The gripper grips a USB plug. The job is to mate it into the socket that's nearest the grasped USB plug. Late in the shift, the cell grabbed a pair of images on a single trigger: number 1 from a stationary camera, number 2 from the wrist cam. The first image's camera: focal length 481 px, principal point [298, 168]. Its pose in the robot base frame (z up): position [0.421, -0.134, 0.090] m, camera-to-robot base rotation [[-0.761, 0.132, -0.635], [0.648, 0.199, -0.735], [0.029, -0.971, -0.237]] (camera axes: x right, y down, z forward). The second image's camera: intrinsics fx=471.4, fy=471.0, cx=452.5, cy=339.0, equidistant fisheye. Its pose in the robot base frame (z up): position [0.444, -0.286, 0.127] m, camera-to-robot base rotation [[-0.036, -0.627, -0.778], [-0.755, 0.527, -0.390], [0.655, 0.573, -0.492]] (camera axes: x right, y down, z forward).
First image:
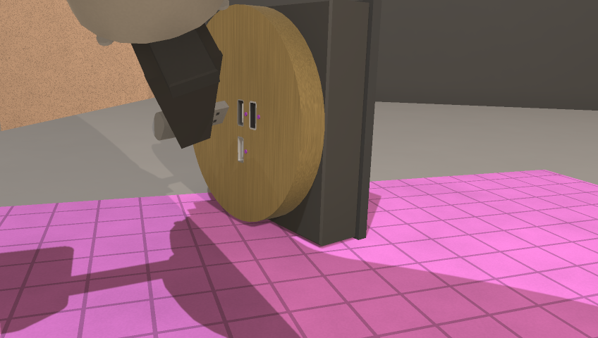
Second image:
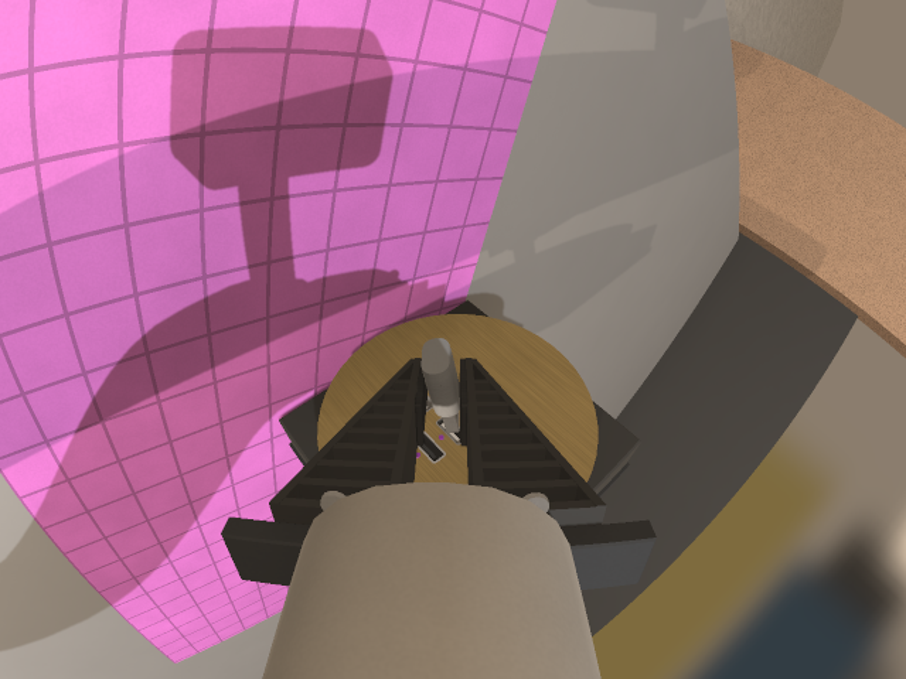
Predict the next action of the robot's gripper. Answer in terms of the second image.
Tilt the USB plug's back end 8° right and 2° to the near side, pivoting on its tip. Turn it 41° counterclockwise, as seen from its back end. Shift the USB plug 1 mm to the far side. Then slide it straight in.
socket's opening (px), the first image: [240, 112]
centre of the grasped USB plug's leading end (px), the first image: [223, 111]
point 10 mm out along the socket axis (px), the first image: [223, 113]
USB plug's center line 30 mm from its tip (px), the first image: [168, 124]
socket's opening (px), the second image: [452, 429]
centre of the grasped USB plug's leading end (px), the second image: [453, 418]
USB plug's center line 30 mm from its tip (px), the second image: [438, 366]
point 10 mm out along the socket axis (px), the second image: [451, 416]
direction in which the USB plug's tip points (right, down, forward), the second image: [0.15, 0.67, 0.73]
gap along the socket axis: 10 mm
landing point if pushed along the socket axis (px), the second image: [453, 432]
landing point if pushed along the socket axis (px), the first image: [241, 110]

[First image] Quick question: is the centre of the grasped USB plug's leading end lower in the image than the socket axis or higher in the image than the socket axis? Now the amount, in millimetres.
higher, 1 mm

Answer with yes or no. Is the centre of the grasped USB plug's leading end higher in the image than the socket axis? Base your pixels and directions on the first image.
yes
